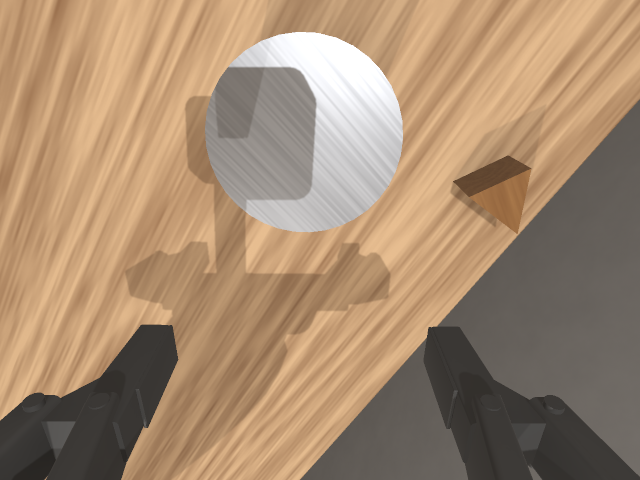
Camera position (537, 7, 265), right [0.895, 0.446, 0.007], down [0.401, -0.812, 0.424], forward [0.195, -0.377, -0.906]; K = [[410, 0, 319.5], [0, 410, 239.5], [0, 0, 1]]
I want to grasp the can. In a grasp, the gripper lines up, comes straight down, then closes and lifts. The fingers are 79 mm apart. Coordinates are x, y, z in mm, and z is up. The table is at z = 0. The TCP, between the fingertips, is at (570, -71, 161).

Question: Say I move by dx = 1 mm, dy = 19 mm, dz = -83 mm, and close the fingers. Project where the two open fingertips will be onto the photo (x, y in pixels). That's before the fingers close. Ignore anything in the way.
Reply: (244, 203) and (407, 204)

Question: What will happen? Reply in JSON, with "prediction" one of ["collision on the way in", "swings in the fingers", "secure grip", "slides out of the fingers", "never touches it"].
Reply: {"prediction": "slides out of the fingers"}
